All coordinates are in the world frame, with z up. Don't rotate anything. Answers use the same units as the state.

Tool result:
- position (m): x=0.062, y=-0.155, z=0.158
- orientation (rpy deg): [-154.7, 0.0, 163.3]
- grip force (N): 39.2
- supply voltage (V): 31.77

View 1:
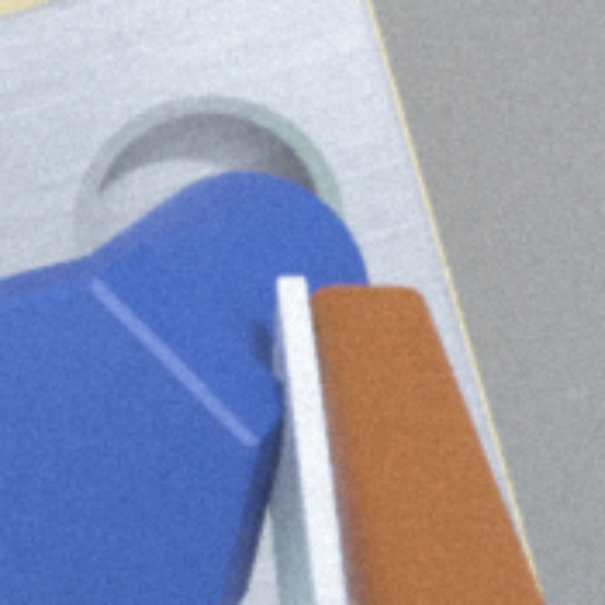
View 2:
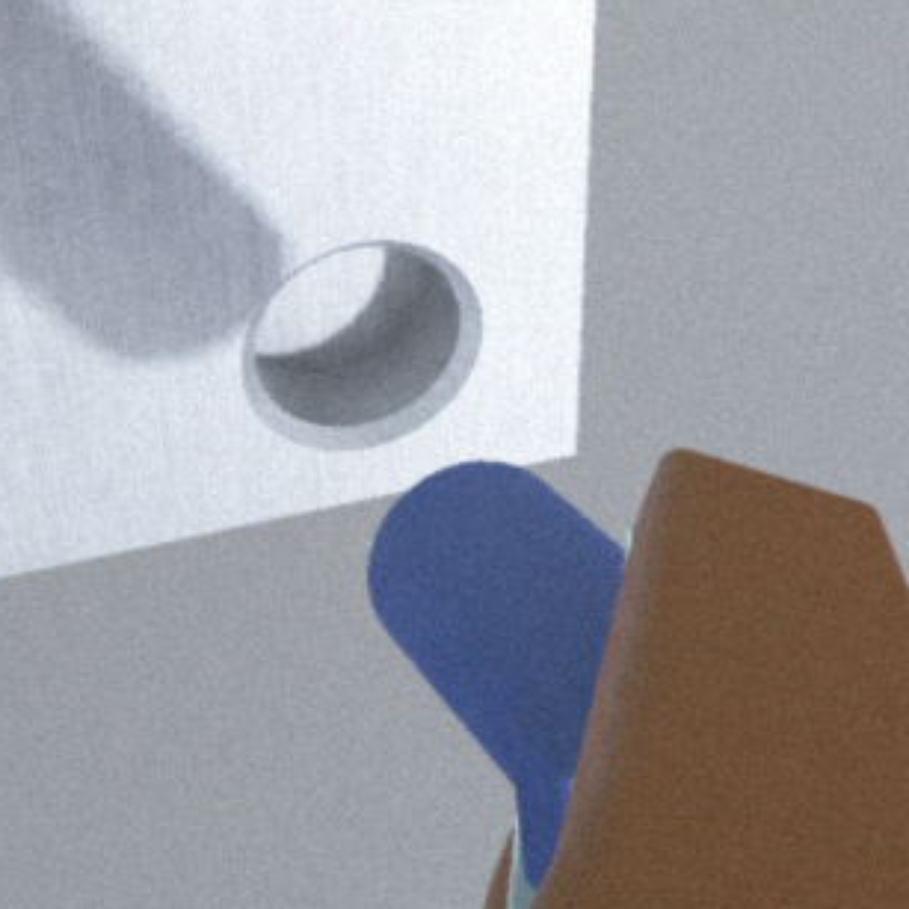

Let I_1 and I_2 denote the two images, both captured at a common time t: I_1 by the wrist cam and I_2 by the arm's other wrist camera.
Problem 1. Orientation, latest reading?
[-154.7, 0.0, 163.3]
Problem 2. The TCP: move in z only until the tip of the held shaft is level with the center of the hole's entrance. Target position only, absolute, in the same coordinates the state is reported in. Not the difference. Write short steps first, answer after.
Now at x=0.062, y=-0.155, z=0.158
Move by x=0.000, y=0.000, z=-0.029
x: 0.062 + 0.000 = 0.062
y: -0.155 + 0.000 = -0.155
z: 0.158 - 0.029 = 0.129
Answer: x=0.062, y=-0.155, z=0.129
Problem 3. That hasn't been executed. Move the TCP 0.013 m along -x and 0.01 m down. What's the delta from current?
x=-0.013, y=0.000, z=-0.010
